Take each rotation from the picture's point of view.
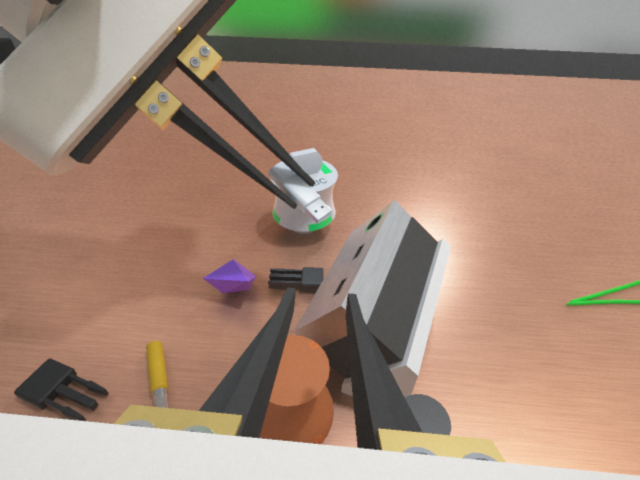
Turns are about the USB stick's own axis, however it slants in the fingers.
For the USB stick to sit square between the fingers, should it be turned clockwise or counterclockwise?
counterclockwise
